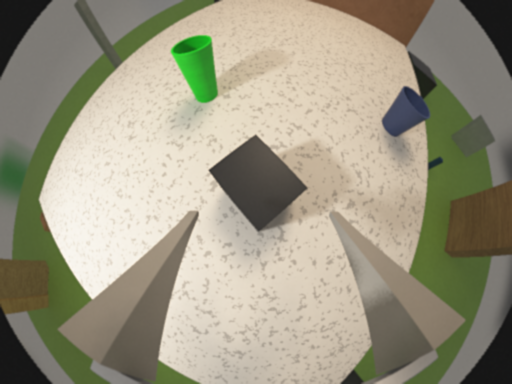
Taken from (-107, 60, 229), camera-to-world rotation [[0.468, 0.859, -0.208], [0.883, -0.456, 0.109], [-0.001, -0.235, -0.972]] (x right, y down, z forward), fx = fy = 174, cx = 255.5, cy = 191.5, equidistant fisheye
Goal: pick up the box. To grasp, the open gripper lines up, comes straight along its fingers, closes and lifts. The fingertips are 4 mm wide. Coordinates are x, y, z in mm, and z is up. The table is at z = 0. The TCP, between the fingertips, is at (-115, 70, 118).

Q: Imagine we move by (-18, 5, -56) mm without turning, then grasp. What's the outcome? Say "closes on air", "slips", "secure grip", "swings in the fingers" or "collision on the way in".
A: slips

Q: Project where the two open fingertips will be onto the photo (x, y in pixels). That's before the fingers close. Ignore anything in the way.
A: (214, 200) and (302, 201)

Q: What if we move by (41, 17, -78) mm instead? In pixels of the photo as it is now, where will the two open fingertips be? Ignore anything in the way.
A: (252, 247) and (329, 245)

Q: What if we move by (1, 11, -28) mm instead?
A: (221, 211) and (326, 212)

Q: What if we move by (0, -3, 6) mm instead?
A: (191, 213) and (329, 214)

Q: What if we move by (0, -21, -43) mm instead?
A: (193, 228) and (290, 230)

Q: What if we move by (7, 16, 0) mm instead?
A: (224, 210) and (350, 210)

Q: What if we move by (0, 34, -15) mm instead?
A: (245, 194) and (352, 195)

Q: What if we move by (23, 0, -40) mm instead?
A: (224, 241) and (323, 240)

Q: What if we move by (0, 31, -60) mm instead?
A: (245, 205) and (329, 205)
